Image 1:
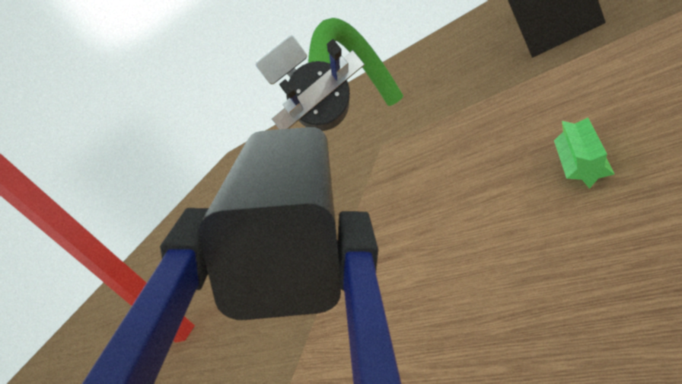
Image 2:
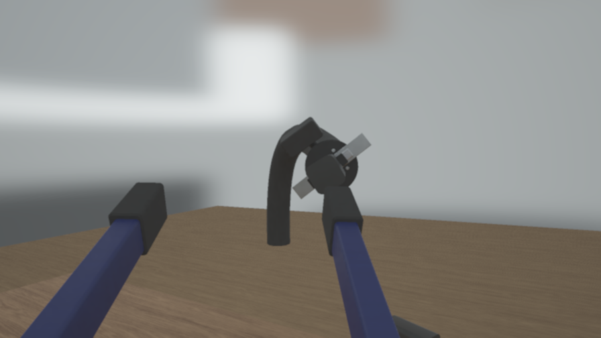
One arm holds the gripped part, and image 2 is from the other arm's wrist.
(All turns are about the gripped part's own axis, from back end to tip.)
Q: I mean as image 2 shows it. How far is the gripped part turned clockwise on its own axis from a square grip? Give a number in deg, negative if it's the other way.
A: 7
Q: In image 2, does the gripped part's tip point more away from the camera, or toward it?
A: toward
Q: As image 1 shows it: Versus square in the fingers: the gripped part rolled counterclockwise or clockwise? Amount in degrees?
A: counterclockwise, 7°
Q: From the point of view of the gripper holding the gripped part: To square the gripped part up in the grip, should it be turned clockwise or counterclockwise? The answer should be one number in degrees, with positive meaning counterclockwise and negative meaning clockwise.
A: -7
